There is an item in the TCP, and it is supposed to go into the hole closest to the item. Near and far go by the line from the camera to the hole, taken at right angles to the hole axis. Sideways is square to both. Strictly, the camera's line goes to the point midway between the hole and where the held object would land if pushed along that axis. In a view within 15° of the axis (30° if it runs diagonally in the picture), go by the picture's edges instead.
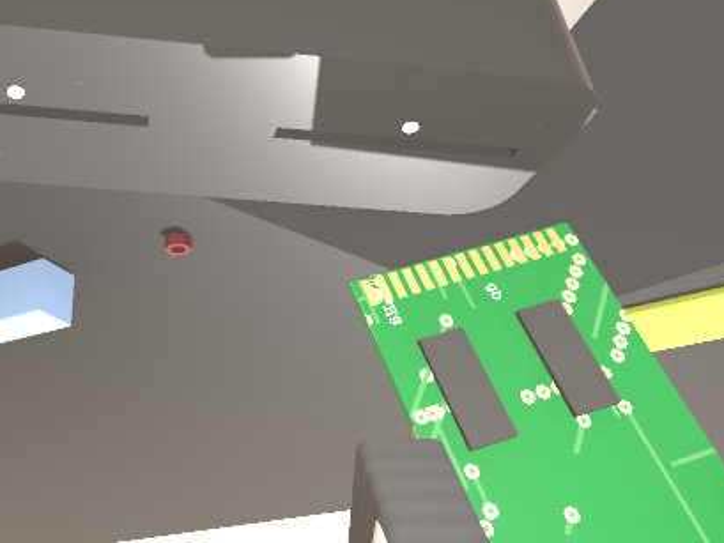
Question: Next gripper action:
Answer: Swing the item's tail end 15° to the left and 6° toward the viewer, pivoting on its leading end. Turn it 9° clockwise, as seen from its tail end. Shift the item 5 mm to the left and 15 mm toward the viewer. Then guide it straight in.
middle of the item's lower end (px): (458, 253)
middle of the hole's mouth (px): (398, 143)
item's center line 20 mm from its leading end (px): (536, 395)
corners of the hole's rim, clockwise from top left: (277, 127), (520, 148), (511, 158), (272, 137)
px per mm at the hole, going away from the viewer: 4.0
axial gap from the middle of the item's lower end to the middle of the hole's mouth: 10 mm
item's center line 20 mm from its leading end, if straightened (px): (494, 401)
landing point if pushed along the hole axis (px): (443, 188)
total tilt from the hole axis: 16°
